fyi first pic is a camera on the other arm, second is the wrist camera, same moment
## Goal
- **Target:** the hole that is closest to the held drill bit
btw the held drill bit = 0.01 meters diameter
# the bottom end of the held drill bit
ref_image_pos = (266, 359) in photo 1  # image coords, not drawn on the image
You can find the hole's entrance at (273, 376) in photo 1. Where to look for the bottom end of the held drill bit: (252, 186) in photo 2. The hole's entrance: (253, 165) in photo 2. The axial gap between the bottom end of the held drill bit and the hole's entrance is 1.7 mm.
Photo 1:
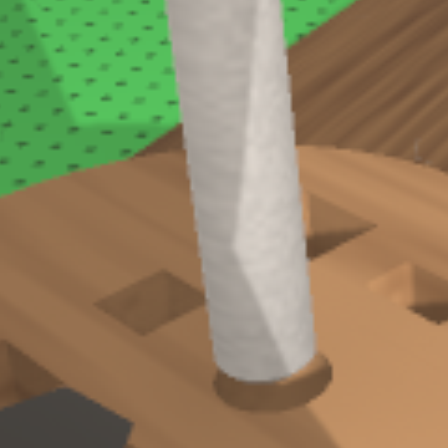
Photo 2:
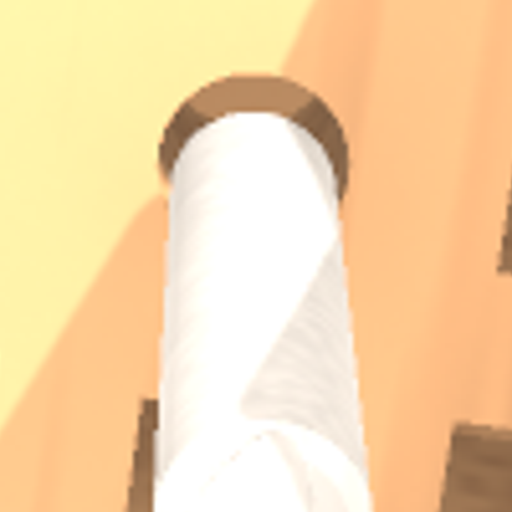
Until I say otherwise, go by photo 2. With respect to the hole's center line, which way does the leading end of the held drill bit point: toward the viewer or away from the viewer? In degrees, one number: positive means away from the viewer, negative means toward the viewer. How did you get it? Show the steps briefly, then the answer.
If it were straight, the held drill bit would be seen about 18° from end-on
It's seen about 18° from end-on
Its rear end leans 18 - 18 = 0°
Answer: 0

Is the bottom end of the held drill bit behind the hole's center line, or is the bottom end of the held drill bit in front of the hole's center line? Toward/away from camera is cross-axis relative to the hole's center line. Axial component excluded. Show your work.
Photo 2: leading end at (252, 186), hole at (253, 165)
Photo 1: leading end at (266, 359), hole at (273, 376)
Let g be the gap along the axis, d the offset away from photo 2's camera, and s the offset to the right in photo 2
s ≈ -0.1 mm
In photo 2 it looks 1.2 mm out along the axis: 0.3 g + 0.95 d = 1.2
In photo 1 it looks 1.8 mm out along the axis: 0.82 g + 0.4 d - 0.41 s = 1.8
Solving: g = 1.8 mm, d = 0.7 mm
Answer: Behind

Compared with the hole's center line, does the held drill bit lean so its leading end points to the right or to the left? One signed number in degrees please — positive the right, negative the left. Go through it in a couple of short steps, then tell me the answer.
Leading end at (252, 186)
30 mm back along its center line: (258, 366)
If it were straight, that would be at (260, 364)
The difference has a component of 2.6 px to the left
At about 19.41 px/mm, that's 2.6 / 19.41 = 0.1 mm
Its rear end leans asin(0.1 / 30) = 0° that way
Answer: 0
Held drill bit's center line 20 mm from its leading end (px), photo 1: (244, 181)
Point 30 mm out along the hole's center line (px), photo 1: (240, 103)
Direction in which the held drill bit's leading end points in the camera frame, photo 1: [0.06, 0.89, 0.45]
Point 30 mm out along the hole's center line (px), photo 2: (261, 338)
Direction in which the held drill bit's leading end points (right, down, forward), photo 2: [0.01, -0.22, 0.98]
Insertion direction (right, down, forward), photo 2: [0.00, -0.22, 0.98]
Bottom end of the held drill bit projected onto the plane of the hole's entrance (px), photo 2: (252, 177)
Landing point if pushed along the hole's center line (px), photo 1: (268, 373)

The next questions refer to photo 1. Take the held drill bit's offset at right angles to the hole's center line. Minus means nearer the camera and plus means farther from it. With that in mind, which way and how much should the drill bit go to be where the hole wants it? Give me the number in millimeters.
-0.6 mm
